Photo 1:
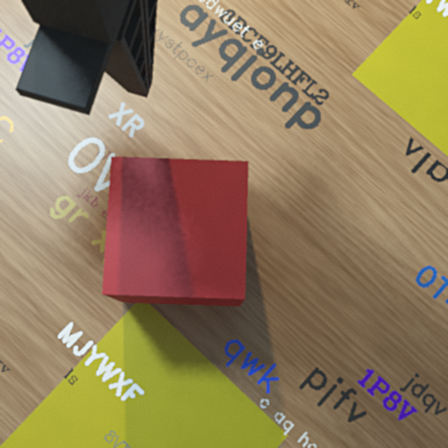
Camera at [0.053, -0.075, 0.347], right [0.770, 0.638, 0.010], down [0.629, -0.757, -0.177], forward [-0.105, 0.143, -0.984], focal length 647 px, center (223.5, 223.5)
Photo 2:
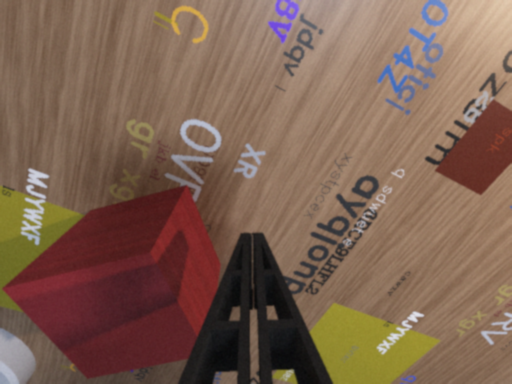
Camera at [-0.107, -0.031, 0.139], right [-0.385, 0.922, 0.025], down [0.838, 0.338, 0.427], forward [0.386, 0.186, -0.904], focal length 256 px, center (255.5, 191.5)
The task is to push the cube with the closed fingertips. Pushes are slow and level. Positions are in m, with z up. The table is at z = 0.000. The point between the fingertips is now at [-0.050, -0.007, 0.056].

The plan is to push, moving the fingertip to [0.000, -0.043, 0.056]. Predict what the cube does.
It slides along with almost no turn.

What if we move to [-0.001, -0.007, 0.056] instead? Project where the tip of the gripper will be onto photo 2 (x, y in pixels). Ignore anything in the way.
[212, 322]

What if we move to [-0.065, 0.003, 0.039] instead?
[285, 200]
